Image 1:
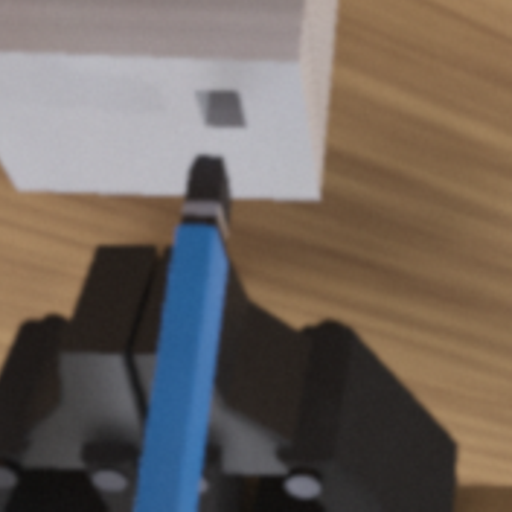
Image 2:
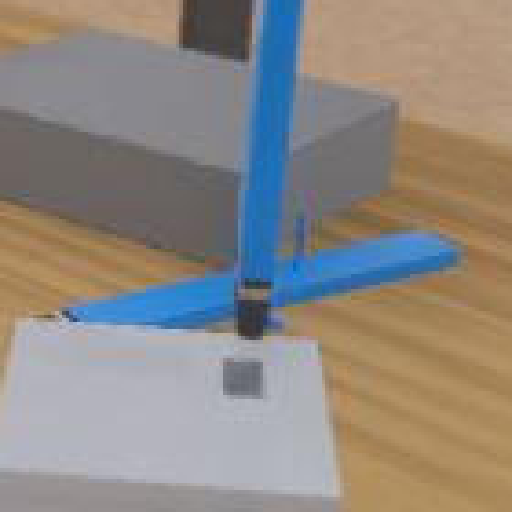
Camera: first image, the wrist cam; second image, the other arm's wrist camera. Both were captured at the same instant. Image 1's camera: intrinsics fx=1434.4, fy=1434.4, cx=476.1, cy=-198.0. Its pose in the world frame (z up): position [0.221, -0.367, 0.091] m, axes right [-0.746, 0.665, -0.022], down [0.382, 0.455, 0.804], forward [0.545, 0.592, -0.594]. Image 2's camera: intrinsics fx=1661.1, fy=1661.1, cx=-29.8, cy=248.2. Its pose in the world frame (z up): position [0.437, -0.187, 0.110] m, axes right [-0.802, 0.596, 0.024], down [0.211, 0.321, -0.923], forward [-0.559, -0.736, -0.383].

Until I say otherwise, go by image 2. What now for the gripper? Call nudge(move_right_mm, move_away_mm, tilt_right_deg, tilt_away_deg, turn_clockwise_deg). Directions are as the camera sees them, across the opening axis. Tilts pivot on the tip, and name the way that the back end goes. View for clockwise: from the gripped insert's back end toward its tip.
nudge(0.0, 0.0, 0, 0, 0)
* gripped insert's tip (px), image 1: (213, 166)
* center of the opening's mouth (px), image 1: (221, 109)
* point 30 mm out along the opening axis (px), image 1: (174, 452)
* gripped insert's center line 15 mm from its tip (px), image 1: (190, 335)
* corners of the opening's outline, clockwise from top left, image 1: (193, 89), (238, 91), (247, 128), (204, 127)
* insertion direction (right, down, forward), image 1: [0.02, -0.80, 0.59]
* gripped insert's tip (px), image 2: (248, 327)
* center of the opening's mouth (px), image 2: (243, 378)
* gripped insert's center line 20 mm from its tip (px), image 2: (267, 137)
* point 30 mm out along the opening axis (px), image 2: (271, 93)
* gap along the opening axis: 5.6 mm
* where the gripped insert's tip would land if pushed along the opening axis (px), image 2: (243, 378)
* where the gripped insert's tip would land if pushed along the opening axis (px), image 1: (221, 109)
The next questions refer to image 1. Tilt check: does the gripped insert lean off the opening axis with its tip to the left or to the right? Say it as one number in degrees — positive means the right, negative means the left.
0.0
